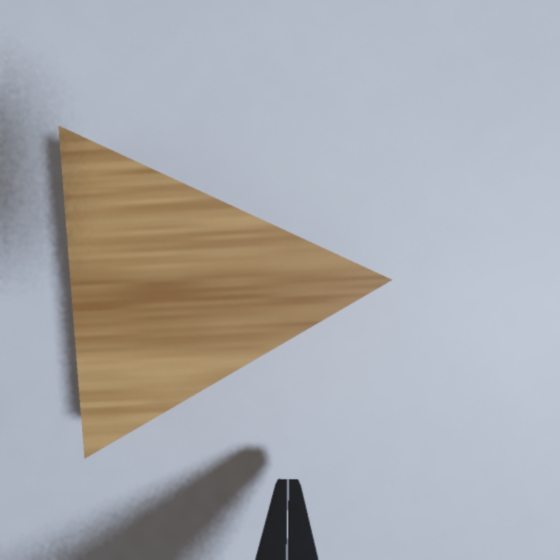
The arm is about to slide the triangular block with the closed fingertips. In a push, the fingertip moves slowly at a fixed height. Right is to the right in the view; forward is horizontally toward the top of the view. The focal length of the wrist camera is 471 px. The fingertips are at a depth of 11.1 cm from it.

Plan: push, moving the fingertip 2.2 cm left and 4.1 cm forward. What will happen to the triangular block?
It slides along with almost no turn.

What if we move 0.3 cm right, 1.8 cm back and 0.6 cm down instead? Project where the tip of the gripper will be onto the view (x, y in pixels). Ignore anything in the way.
(298, 541)
